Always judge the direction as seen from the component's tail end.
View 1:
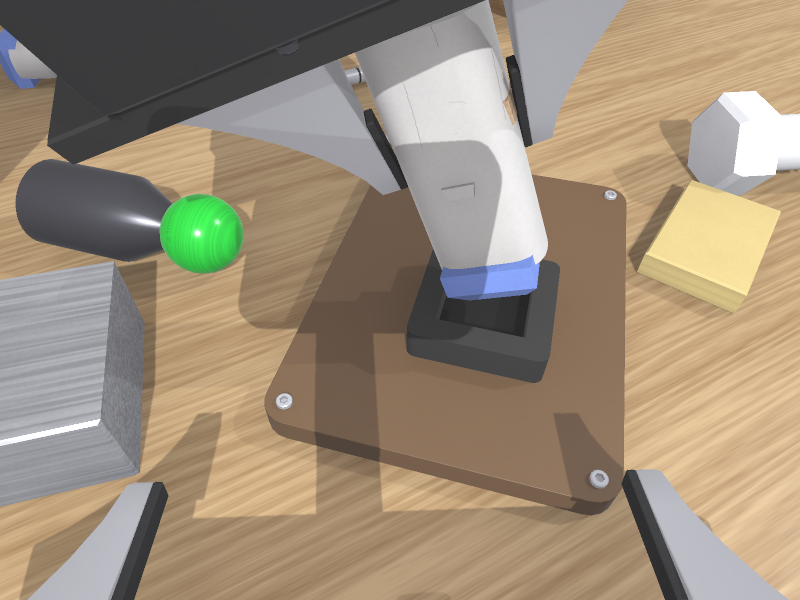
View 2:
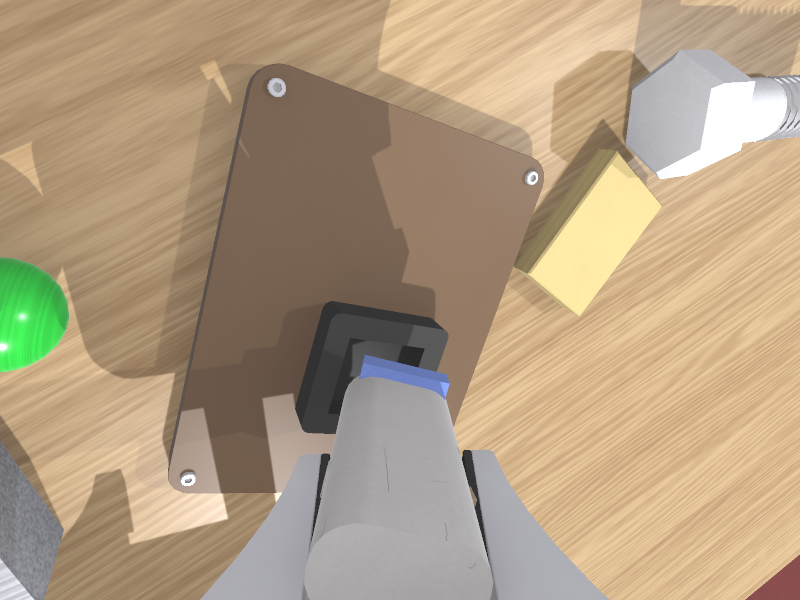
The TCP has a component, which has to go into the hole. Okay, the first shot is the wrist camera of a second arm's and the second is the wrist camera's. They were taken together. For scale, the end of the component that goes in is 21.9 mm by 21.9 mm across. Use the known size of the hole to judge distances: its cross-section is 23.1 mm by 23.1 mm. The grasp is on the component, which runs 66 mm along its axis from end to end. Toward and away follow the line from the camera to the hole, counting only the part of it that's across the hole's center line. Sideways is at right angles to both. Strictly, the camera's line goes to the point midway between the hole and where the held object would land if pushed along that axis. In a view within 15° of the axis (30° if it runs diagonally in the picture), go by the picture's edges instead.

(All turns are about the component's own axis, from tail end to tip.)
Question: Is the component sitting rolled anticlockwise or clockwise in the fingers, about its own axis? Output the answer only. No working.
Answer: Clockwise

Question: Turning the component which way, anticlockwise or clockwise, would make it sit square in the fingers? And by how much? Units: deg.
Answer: Anticlockwise, 16°
